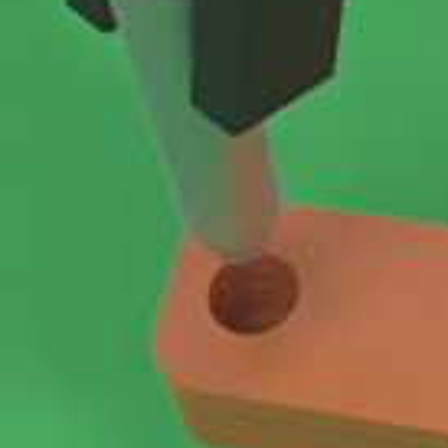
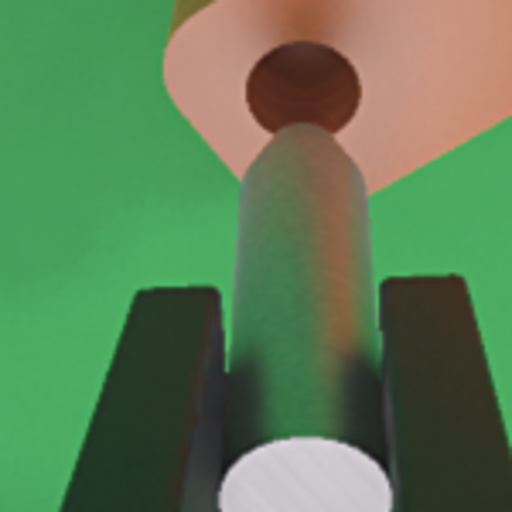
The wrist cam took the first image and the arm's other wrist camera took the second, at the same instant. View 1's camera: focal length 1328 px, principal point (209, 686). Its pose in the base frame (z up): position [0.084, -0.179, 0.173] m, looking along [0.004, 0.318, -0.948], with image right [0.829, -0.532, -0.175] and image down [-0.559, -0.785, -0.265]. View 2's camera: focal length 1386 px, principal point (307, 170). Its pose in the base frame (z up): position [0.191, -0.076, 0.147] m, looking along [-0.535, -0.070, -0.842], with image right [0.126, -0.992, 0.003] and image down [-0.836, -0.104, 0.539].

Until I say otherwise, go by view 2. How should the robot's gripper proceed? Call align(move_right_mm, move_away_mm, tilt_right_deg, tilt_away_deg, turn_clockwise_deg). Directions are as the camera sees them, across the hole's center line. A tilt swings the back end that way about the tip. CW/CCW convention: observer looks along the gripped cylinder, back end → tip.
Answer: align(0.0, 0.0, 0, 0, 0)
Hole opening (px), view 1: (253, 293)
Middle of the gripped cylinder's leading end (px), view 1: (238, 238)
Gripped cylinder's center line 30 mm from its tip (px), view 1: (194, 68)
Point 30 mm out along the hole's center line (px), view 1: (214, 146)
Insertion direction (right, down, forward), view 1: [0.17, 0.27, 0.95]
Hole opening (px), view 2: (303, 92)
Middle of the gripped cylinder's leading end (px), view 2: (303, 154)
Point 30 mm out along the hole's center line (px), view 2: (303, 259)
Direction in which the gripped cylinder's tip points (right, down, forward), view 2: [-0.01, -0.54, 0.84]
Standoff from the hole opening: 12.4 mm
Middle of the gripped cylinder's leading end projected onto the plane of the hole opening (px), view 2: (302, 93)
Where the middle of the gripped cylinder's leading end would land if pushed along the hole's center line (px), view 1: (252, 293)
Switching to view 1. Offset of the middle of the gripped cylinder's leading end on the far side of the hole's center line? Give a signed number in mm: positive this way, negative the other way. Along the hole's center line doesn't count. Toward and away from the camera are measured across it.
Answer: 0.0
